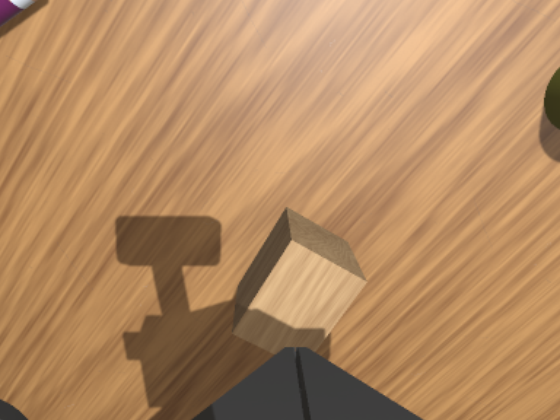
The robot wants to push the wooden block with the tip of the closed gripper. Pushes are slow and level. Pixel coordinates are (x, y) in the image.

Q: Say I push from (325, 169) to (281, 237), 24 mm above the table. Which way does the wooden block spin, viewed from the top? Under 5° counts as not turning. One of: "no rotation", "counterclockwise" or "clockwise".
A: counterclockwise
